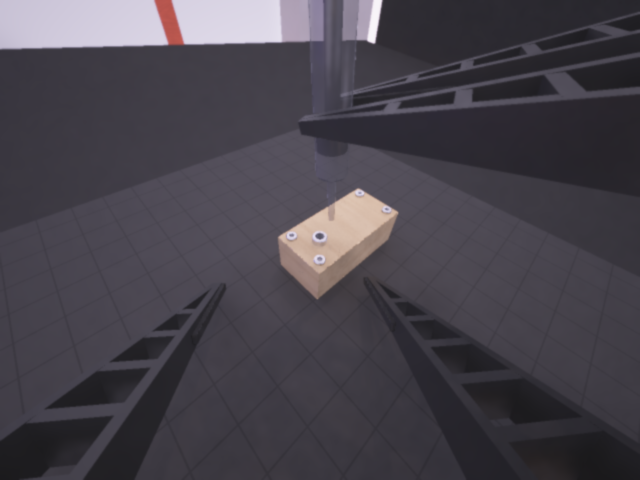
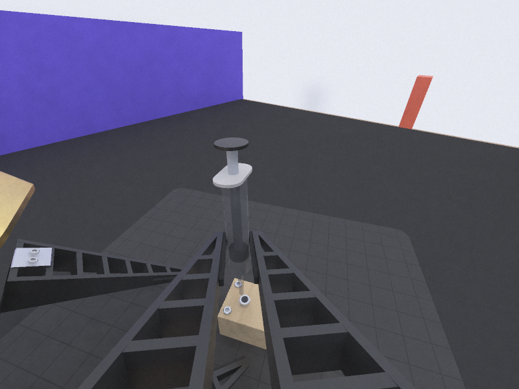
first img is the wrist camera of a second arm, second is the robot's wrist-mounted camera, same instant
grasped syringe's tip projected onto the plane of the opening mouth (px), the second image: (242, 307)
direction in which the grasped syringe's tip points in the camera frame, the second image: [0.01, 0.87, 0.49]
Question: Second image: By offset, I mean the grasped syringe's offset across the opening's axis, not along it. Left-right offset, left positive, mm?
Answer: 2.0 mm
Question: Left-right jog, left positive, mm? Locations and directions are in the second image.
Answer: -2.0 mm
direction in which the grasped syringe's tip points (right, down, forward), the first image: [0.03, 0.68, 0.74]
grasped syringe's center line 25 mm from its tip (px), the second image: (239, 267)
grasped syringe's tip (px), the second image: (241, 293)
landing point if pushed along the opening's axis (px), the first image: (328, 242)
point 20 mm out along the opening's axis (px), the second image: (244, 282)
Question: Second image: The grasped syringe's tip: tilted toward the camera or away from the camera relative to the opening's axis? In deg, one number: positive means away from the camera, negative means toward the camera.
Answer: -4
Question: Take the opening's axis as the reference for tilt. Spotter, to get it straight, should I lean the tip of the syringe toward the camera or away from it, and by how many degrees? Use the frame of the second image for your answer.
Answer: Away from the camera, 4°
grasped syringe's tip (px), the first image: (331, 218)
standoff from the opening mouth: 17.0 mm
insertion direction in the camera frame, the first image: [-0.05, 0.67, 0.74]
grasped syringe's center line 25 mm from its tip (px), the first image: (331, 172)
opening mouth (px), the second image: (244, 299)
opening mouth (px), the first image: (319, 236)
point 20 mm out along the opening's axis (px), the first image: (321, 207)
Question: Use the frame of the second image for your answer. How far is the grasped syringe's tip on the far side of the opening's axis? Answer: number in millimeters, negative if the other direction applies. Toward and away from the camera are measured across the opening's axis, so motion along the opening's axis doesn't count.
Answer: -6.1
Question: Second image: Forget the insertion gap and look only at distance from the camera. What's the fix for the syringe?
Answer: Move it away from the camera.
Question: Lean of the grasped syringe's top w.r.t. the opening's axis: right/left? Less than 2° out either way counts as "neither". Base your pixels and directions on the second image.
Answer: neither
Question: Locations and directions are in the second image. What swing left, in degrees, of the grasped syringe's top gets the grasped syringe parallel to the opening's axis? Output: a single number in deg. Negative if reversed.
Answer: -1
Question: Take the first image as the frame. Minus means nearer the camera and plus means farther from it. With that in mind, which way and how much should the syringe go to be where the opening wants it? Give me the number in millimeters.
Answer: +4.0 mm
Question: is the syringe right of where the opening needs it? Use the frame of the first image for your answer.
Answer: yes
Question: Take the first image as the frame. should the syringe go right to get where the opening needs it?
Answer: no
